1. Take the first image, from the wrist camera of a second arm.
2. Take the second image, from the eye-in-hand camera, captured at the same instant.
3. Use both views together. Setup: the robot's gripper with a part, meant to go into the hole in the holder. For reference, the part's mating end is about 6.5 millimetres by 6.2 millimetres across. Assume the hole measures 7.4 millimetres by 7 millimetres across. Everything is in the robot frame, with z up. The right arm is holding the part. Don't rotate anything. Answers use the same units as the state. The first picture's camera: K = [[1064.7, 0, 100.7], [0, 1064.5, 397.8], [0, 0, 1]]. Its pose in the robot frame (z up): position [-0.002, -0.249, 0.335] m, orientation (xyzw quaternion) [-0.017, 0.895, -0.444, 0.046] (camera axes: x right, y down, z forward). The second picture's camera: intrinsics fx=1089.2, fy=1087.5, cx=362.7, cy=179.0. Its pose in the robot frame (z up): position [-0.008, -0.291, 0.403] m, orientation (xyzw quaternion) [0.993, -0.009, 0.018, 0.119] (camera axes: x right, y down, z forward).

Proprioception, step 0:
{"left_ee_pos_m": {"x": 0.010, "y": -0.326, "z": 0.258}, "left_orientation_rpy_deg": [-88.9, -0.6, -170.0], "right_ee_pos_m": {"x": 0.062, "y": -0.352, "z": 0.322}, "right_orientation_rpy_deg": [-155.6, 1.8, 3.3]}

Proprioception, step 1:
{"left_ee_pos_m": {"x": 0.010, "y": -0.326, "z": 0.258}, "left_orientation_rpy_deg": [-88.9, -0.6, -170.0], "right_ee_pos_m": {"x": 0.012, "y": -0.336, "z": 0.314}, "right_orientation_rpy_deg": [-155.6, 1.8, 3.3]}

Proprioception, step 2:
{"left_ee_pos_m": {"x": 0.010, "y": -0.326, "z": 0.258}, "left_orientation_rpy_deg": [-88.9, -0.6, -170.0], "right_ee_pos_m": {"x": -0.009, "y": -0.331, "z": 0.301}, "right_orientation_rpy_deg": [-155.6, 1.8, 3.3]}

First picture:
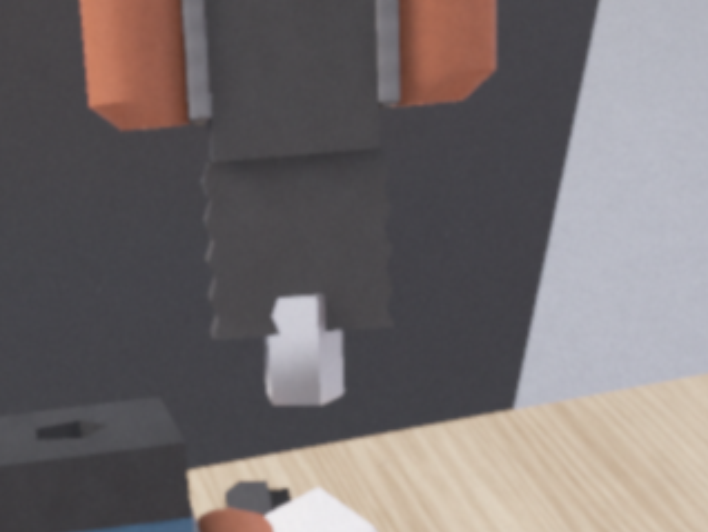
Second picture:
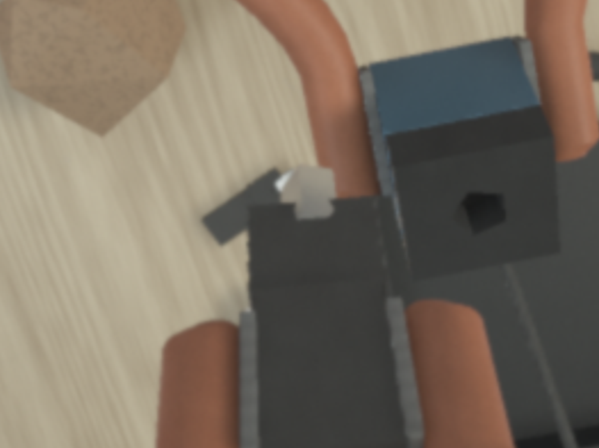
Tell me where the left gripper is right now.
{"x": 0.010, "y": -0.326, "z": 0.258}
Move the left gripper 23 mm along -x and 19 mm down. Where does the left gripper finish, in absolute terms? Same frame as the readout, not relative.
{"x": -0.013, "y": -0.326, "z": 0.239}
